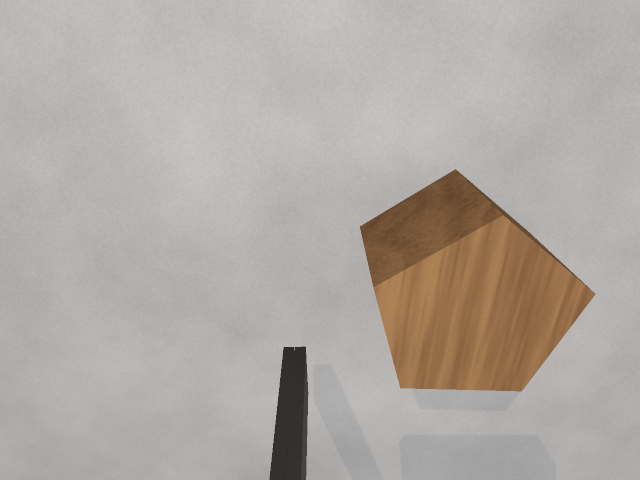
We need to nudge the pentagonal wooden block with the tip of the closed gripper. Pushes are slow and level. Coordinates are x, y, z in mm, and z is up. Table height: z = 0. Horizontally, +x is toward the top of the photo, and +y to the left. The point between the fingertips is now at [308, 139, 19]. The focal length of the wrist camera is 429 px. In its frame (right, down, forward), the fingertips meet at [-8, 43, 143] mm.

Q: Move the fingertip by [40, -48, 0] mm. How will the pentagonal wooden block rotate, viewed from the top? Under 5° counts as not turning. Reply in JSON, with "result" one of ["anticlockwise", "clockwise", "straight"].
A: {"result": "clockwise"}

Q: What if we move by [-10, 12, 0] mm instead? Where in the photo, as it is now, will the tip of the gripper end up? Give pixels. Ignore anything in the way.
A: [260, 391]

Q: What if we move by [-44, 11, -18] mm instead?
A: [273, 420]
